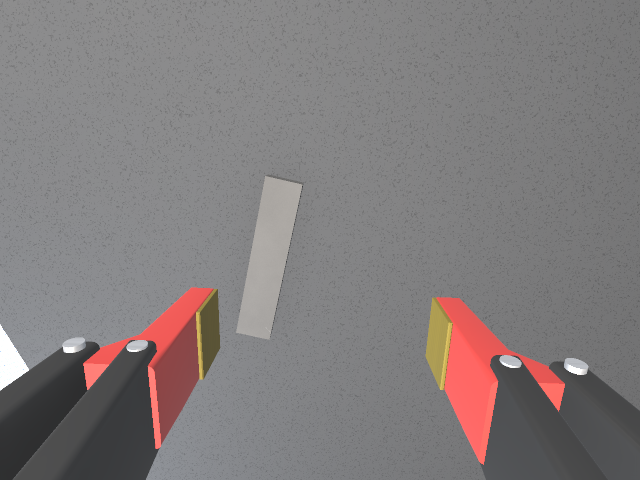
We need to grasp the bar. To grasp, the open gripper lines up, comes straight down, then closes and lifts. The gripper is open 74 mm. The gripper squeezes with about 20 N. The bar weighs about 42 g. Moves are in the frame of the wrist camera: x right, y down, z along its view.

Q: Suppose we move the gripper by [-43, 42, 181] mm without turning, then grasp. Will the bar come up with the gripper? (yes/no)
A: yes
